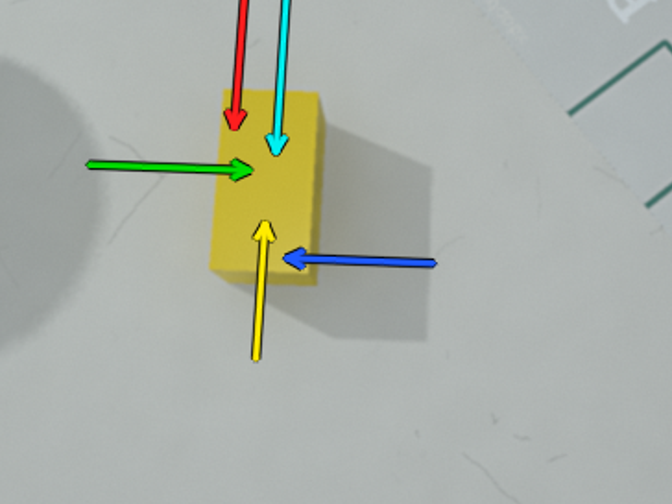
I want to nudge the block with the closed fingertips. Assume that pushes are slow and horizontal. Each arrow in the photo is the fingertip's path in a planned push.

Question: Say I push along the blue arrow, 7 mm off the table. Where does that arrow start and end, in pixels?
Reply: From (432, 263) to (287, 258)

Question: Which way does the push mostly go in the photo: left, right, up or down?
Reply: left

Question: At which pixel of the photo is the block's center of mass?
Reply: (271, 190)

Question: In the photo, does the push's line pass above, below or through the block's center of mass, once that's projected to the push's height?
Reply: Below it

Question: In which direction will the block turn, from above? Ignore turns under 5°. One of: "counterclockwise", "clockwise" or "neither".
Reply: clockwise
